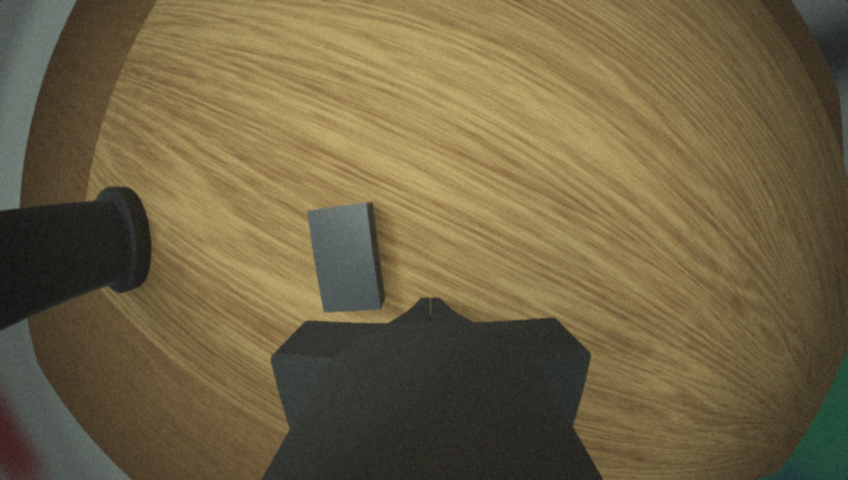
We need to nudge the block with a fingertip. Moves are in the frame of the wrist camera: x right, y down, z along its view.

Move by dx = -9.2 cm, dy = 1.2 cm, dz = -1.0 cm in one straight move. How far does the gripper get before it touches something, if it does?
About 2.1 cm
